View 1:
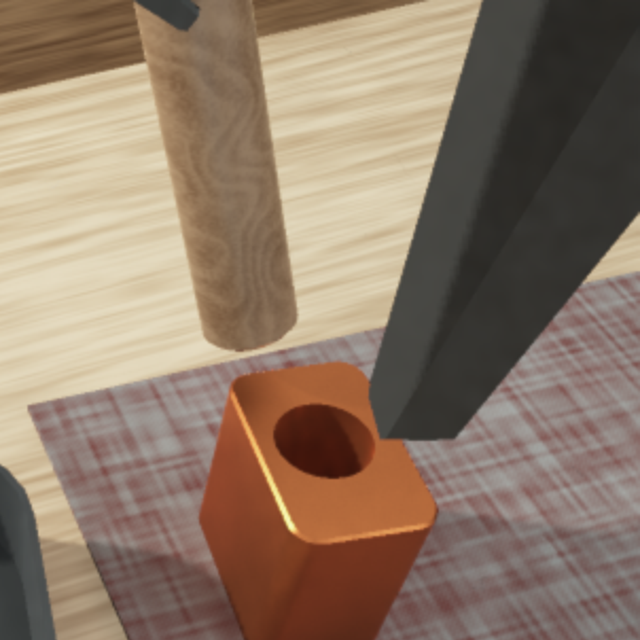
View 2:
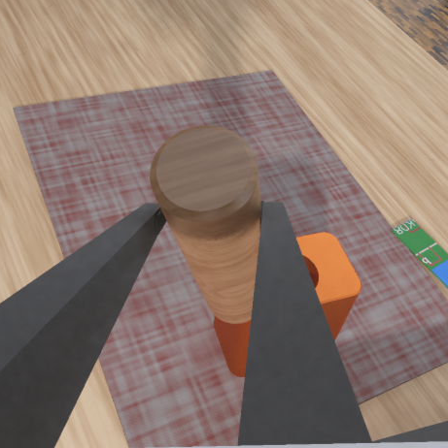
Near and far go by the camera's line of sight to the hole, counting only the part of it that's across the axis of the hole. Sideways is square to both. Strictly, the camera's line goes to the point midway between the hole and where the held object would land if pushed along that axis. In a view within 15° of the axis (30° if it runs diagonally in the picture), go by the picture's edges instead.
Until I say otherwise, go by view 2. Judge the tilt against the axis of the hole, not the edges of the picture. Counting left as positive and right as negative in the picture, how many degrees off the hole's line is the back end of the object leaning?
5°
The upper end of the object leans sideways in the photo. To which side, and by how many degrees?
Left, 5°
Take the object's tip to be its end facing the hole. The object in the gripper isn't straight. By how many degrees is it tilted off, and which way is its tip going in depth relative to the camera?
21°, tip away from the camera
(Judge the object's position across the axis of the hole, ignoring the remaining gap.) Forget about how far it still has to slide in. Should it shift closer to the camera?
No
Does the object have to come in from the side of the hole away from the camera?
No
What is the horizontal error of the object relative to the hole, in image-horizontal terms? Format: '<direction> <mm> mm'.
left 21.9 mm
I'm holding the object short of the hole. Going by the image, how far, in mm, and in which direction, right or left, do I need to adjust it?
21.9 mm, right
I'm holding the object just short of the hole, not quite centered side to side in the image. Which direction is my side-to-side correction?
Rightward.
